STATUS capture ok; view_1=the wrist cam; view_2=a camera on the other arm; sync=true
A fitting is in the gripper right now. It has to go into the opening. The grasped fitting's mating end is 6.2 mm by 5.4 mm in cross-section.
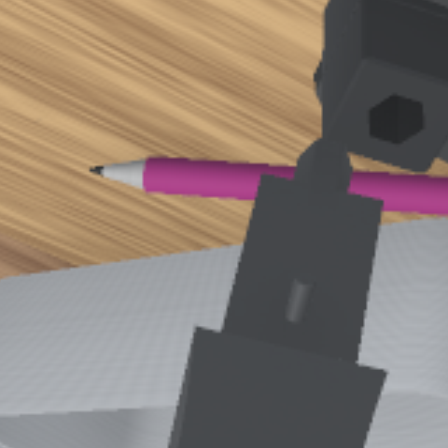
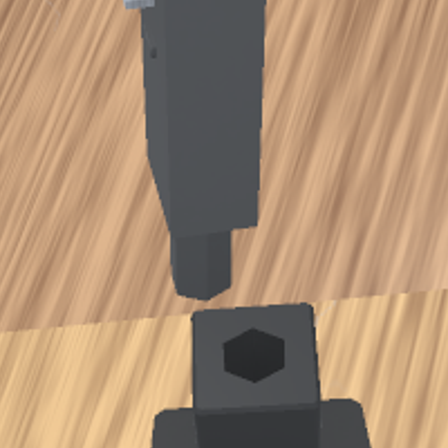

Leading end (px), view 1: [325, 160]
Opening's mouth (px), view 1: [396, 119]
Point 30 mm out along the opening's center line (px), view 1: [401, 310]
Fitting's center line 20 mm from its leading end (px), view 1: [303, 267]
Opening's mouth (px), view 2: [253, 355]
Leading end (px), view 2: [200, 282]
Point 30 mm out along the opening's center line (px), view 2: [241, 112]
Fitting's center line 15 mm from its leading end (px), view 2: [200, 150]
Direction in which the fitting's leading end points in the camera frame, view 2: [0.07, 0.65, 0.75]
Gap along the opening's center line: 4 mm
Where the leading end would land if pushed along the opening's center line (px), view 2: [203, 309]
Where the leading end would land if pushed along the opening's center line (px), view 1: [326, 137]
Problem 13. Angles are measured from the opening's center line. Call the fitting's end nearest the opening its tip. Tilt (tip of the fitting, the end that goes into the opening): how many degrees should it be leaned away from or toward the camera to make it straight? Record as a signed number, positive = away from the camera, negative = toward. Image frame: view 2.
8°
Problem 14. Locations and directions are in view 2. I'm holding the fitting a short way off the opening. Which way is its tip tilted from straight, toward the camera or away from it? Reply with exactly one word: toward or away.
toward
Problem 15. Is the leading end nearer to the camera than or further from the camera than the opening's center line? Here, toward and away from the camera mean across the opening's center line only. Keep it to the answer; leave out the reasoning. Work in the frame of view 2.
Further
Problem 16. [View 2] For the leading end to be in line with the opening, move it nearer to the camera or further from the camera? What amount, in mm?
6 mm nearer
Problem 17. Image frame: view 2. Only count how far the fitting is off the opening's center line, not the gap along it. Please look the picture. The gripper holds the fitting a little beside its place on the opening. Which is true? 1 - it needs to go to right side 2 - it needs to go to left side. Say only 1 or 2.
1
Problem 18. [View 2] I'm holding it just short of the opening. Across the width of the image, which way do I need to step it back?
To the right.
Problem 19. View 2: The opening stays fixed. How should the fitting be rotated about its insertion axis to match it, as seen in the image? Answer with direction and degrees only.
clockwise 10 degrees
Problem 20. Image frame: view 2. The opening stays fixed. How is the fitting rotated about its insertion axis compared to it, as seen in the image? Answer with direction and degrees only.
counterclockwise 10 degrees
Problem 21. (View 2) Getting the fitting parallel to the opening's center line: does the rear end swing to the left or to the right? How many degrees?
4° left
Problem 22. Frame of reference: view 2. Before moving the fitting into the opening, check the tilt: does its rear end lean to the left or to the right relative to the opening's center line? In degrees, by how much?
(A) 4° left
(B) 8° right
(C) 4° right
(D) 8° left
C
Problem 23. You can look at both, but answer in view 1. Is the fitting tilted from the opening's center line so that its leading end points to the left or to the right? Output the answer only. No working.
Right
